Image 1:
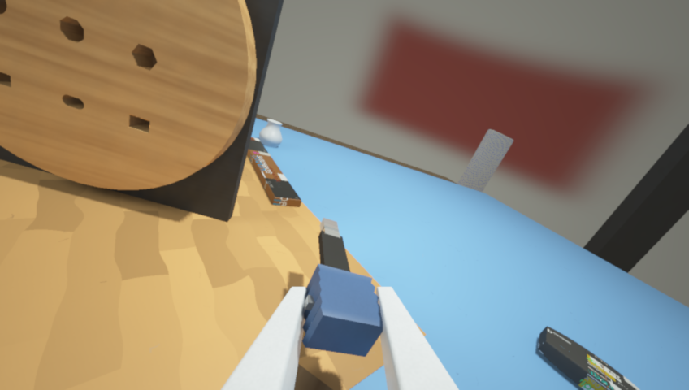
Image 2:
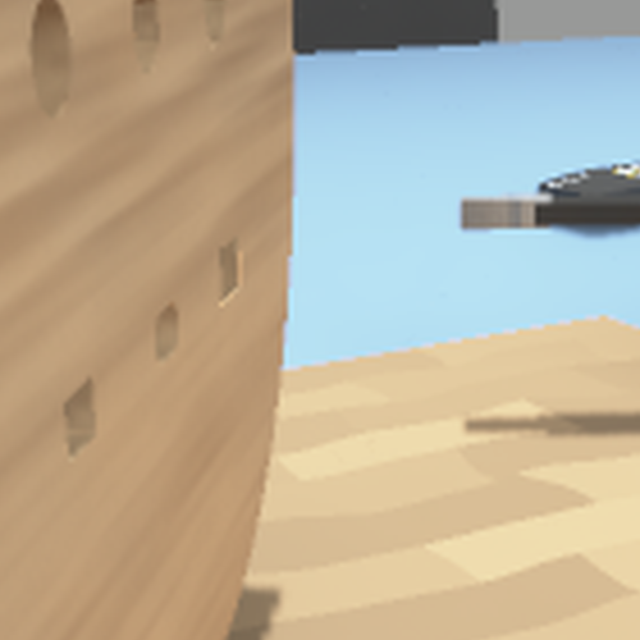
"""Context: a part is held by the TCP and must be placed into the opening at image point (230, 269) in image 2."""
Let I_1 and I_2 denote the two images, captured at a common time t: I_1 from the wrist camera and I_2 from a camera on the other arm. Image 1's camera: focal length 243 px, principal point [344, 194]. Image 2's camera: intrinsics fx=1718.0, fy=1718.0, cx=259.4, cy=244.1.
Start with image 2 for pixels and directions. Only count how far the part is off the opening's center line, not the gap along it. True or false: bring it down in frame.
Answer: True

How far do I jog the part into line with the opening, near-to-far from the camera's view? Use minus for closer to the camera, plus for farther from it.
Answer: -116.2 mm

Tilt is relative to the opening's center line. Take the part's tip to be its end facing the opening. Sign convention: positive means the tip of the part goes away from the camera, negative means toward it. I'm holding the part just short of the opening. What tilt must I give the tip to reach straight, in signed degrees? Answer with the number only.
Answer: 5

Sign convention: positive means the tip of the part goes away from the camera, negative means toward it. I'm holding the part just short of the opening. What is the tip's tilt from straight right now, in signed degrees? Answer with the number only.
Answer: -5

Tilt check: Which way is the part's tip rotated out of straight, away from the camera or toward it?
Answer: The tip is rotated 5° toward the camera.
